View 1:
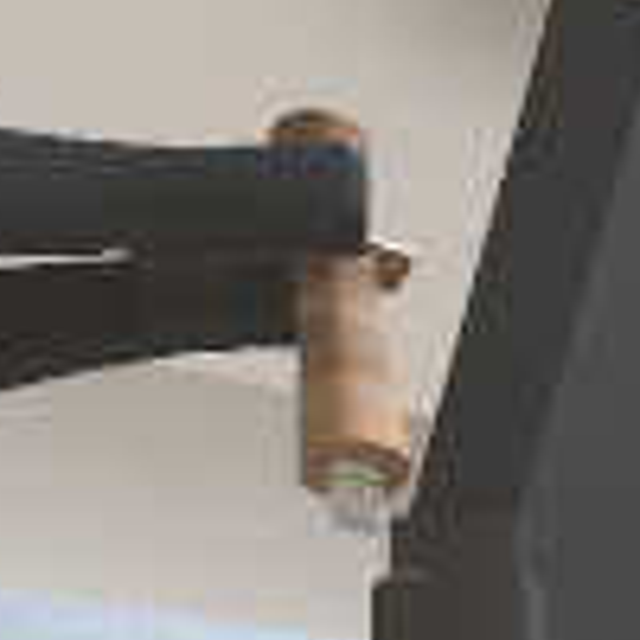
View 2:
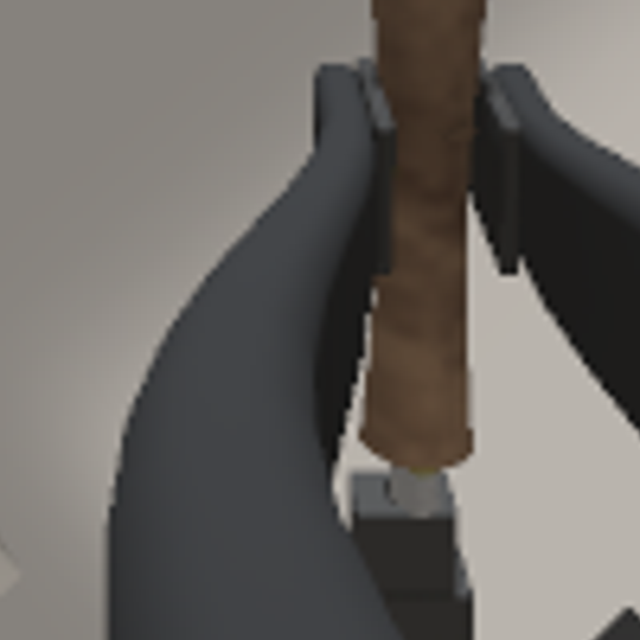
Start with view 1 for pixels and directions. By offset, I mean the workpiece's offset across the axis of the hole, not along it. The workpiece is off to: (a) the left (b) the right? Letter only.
a
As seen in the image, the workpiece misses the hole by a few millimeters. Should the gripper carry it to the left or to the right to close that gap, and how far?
To the right, 9 mm
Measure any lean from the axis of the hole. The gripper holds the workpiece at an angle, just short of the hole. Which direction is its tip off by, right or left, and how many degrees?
Right, 6 degrees
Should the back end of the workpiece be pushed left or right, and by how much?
Right, 6°
